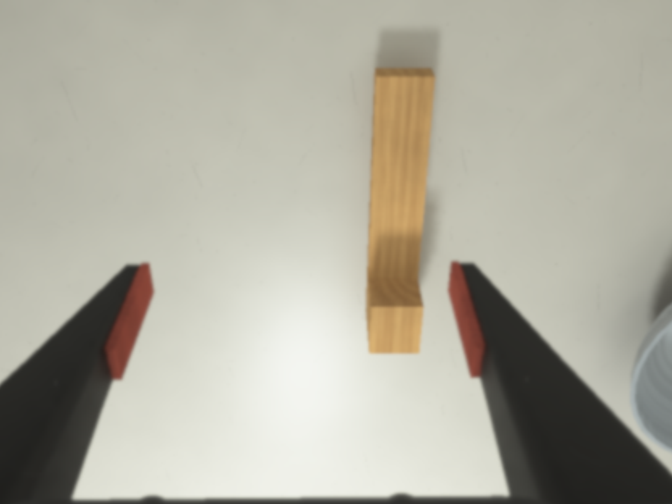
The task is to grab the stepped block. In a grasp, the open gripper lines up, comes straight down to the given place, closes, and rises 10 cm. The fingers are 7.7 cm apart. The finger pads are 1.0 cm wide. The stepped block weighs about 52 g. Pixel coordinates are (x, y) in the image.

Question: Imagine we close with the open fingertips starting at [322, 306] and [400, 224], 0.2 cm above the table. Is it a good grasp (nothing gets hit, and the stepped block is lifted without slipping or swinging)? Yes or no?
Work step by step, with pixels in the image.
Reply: Way in: a finger hits the stepped block at [397, 228].
Answer: No
